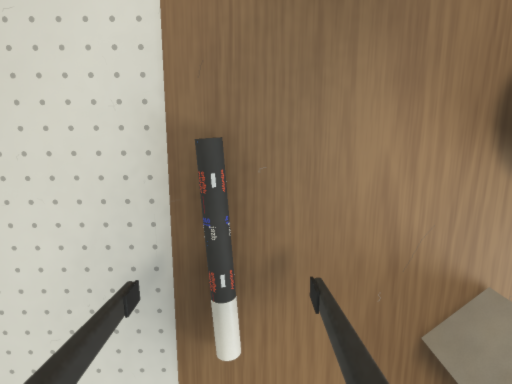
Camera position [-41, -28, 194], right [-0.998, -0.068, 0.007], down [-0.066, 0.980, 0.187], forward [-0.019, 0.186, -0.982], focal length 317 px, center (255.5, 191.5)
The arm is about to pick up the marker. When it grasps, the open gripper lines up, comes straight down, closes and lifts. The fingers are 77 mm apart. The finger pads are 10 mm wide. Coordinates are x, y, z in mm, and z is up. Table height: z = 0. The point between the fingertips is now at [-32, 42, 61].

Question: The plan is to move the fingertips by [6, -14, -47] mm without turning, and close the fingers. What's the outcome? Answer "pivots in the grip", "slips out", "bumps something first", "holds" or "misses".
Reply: slips out

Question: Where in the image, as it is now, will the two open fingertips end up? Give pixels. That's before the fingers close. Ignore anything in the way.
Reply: [158, 227] and [289, 224]

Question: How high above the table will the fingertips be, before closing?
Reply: 14 mm
